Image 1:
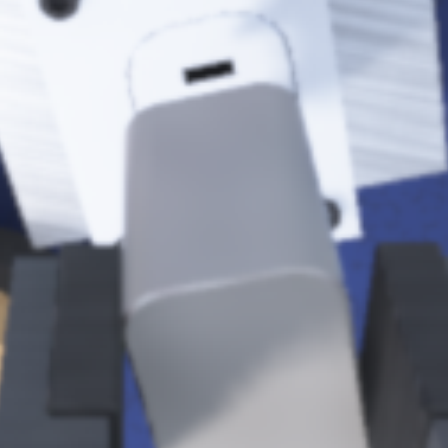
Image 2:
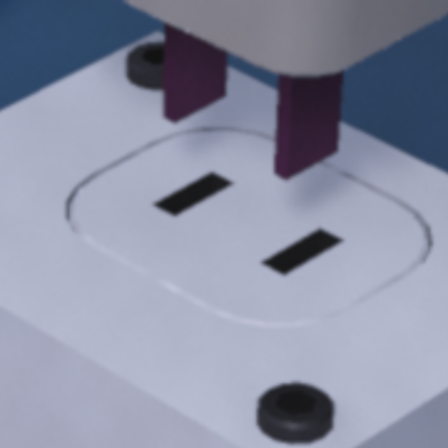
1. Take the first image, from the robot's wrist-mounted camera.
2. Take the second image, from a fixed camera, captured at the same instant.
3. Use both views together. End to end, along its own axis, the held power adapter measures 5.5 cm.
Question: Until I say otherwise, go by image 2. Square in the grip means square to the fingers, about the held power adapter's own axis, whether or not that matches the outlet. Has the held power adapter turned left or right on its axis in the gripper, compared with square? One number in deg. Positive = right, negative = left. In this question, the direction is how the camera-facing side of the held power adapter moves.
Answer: +12.5

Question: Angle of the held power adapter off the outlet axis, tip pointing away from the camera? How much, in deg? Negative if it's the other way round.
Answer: -0.2

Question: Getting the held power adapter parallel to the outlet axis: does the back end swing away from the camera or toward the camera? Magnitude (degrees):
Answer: Toward, 0.2°

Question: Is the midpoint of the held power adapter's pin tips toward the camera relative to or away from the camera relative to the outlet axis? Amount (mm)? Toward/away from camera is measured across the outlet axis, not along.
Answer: 0 mm

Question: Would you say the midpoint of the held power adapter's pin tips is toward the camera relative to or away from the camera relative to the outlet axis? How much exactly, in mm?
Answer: 0 mm

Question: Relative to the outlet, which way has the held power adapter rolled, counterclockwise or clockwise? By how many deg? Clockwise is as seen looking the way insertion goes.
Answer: 0.0°

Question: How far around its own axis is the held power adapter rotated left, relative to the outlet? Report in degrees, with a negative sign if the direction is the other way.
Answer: 0.0
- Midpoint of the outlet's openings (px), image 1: (216, 109)
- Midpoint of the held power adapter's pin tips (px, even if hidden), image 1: (219, 136)
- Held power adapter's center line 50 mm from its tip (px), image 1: (247, 366)
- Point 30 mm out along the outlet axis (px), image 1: (230, 222)
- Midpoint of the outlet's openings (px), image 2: (247, 222)
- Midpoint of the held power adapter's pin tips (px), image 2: (249, 138)
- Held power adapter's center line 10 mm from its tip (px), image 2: (254, 32)
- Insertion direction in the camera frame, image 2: [0.02, 0.76, 0.64]
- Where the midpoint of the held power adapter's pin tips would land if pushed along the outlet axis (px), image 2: (245, 221)
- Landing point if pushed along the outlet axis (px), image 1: (216, 108)

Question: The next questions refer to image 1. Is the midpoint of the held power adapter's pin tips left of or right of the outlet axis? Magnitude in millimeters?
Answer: 0 mm

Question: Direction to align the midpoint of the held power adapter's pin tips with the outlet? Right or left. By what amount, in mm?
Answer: 0 mm

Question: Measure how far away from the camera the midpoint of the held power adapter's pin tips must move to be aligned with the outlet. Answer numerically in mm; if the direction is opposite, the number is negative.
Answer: 0

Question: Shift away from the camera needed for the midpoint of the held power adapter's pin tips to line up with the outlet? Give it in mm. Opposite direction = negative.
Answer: 0
